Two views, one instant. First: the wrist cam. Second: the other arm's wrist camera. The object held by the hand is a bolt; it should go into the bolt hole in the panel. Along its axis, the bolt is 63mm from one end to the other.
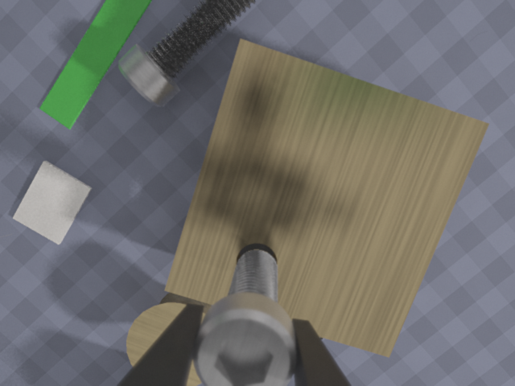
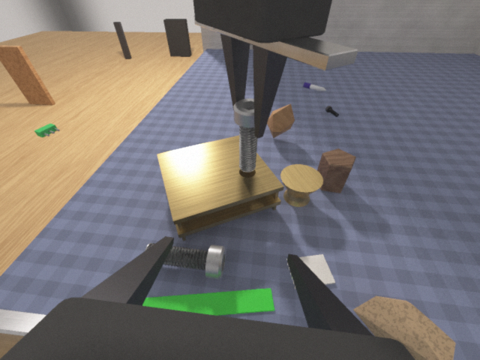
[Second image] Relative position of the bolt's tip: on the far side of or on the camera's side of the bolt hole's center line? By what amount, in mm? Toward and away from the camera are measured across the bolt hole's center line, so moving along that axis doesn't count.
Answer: 0 mm
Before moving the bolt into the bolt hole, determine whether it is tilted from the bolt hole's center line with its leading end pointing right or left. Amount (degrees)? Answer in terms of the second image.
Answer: 1 degree left
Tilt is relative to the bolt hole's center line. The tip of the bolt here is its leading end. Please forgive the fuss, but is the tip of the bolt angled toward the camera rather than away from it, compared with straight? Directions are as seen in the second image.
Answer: No
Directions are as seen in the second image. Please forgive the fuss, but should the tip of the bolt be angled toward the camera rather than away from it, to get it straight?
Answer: Yes
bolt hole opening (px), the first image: [256, 262]
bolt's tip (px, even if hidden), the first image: [256, 268]
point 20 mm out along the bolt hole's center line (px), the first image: [256, 283]
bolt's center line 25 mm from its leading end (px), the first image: [252, 295]
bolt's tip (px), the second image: [247, 166]
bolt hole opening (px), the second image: [247, 172]
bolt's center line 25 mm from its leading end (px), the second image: [248, 145]
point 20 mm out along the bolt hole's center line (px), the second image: [247, 155]
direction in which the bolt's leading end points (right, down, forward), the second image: [0.01, 0.68, 0.74]
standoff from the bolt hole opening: 6 mm
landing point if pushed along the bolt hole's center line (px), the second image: [247, 172]
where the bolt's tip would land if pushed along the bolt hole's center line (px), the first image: [256, 262]
